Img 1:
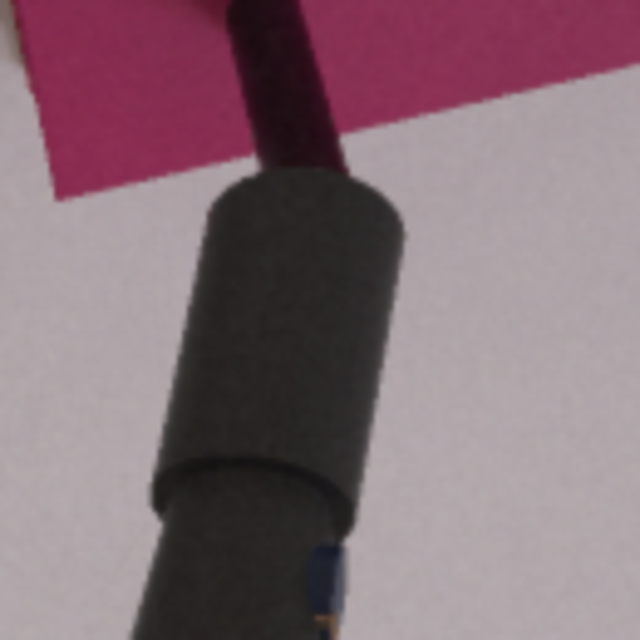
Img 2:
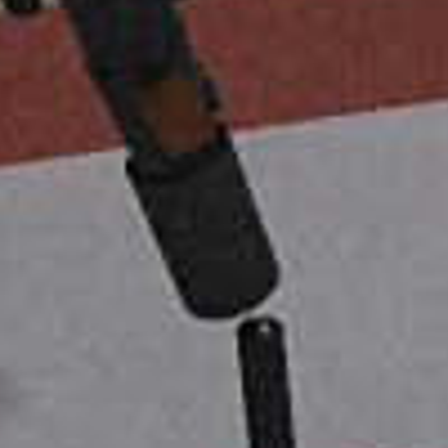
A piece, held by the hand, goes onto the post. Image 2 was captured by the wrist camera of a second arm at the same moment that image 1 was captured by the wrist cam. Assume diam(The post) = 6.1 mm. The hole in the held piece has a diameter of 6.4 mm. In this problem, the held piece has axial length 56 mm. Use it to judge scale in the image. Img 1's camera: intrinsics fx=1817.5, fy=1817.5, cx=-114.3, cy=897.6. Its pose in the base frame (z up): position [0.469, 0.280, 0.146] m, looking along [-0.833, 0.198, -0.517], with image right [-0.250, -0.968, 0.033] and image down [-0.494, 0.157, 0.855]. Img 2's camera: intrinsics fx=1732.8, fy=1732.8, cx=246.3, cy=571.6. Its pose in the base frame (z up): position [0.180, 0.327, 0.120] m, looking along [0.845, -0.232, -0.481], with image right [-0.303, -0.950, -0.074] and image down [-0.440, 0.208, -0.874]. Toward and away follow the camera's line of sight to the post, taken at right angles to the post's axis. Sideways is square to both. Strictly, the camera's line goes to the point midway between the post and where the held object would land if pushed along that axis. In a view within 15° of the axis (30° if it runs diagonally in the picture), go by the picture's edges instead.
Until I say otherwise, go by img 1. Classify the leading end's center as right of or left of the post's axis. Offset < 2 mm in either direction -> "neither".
neither
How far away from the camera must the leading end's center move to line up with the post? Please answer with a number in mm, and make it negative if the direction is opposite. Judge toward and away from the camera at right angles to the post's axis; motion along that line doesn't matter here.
5.1
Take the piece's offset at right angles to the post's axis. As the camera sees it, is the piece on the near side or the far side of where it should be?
the near side
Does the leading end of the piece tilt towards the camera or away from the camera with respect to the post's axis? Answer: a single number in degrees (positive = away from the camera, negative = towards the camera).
-16
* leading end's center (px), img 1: x=304, y=230
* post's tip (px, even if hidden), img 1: x=326, y=259
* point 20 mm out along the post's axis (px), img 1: x=374, y=442
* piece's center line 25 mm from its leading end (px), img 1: x=240, y=563
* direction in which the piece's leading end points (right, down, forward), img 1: [0.22, -0.94, 0.26]
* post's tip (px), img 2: x=258, y=319
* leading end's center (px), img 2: x=231, y=288
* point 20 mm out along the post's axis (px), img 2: x=241, y=158
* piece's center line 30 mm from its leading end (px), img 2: x=151, y=87
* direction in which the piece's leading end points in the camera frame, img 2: [0.30, 0.66, 0.69]
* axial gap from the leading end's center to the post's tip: 3.3 mm
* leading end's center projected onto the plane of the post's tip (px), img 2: x=234, y=313
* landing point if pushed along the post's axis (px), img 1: x=297, y=202
